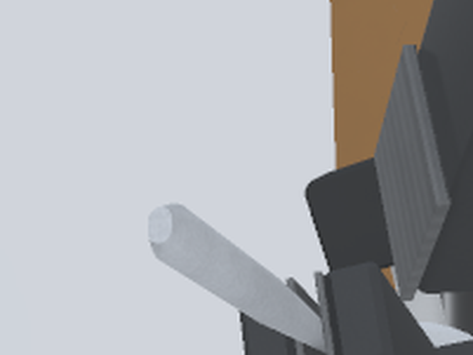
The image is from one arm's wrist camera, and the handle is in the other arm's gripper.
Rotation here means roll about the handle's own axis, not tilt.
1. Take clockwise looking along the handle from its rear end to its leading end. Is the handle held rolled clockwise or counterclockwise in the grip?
Counterclockwise

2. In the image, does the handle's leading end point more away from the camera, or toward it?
Toward

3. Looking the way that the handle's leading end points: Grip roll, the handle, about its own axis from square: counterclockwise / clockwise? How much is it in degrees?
Counterclockwise, 8 deg

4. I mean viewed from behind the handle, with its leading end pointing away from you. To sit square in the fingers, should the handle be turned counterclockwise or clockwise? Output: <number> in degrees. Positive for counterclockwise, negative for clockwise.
-8
